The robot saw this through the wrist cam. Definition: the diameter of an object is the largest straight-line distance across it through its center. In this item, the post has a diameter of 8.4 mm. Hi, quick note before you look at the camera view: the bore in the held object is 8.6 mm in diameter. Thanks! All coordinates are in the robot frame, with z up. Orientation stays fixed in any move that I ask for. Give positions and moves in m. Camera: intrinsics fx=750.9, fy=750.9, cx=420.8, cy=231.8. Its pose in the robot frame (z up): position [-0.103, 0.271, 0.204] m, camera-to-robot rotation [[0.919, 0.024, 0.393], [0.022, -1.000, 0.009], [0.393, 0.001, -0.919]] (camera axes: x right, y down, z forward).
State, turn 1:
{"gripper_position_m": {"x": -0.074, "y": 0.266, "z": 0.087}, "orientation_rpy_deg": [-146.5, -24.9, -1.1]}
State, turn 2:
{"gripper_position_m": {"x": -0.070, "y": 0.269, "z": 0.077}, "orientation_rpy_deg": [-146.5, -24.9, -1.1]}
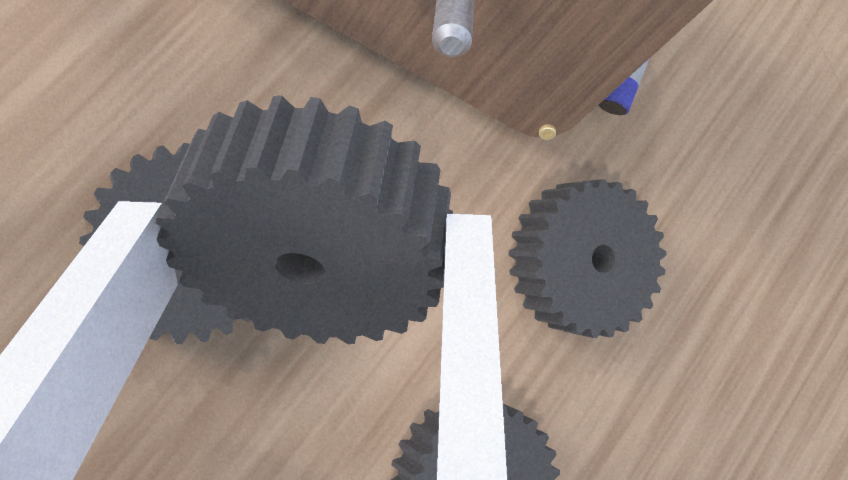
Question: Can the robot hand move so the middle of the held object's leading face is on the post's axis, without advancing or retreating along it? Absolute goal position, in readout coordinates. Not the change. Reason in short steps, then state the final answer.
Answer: Now at {"x": -0.070, "y": 0.269, "z": 0.077}
Move by {"x": 0.018, "y": 0.002, "z": 0.013}
x: -0.070 + 0.018 = -0.052
y: 0.269 + 0.002 = 0.271
z: 0.077 + 0.013 = 0.090
Answer: {"x": -0.052, "y": 0.271, "z": 0.090}
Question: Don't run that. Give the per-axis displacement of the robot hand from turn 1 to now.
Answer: {"x": 0.004, "y": 0.003, "z": -0.010}
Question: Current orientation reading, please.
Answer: [-146.5, -24.9, -1.1]
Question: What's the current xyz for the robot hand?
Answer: {"x": -0.070, "y": 0.269, "z": 0.077}
